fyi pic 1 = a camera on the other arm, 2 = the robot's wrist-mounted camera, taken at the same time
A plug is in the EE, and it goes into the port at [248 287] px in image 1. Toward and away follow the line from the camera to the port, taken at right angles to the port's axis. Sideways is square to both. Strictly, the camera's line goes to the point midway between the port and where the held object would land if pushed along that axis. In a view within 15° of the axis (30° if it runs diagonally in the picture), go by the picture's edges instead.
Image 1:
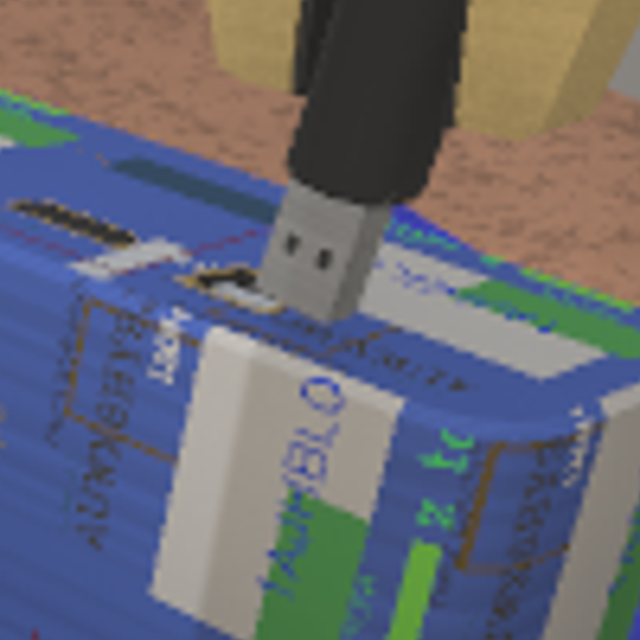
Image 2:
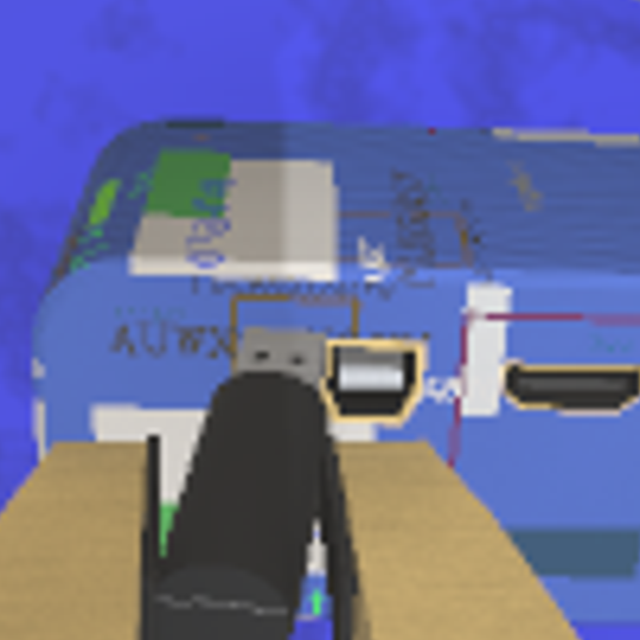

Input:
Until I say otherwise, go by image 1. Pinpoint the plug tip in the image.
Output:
[310, 301]
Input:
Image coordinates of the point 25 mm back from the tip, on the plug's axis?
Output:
[399, 45]
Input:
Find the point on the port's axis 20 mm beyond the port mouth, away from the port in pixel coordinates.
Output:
[292, 86]
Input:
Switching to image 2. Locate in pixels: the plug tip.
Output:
[285, 360]
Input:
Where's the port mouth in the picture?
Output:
[371, 382]
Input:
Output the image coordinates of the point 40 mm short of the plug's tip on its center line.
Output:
[220, 626]
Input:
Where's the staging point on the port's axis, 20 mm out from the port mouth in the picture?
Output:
[377, 494]
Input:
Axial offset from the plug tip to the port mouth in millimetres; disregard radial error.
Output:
2 mm
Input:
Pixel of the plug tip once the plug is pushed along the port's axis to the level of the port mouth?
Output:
[286, 349]
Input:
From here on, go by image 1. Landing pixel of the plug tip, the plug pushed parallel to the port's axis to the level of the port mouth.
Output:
[305, 324]
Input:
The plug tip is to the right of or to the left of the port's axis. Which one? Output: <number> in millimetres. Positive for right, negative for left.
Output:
6
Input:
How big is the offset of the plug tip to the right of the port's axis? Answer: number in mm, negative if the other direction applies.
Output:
6
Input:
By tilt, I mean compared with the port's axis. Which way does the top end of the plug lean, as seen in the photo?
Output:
Right
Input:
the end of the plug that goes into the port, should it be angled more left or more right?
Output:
right
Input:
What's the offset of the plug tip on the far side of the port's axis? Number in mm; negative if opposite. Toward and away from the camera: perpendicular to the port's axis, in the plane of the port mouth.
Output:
-7
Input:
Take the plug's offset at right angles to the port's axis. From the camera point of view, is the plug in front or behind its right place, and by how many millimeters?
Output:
In front, 7 mm
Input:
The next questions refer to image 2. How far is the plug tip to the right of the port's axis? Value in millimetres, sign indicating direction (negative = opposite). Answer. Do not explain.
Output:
-8
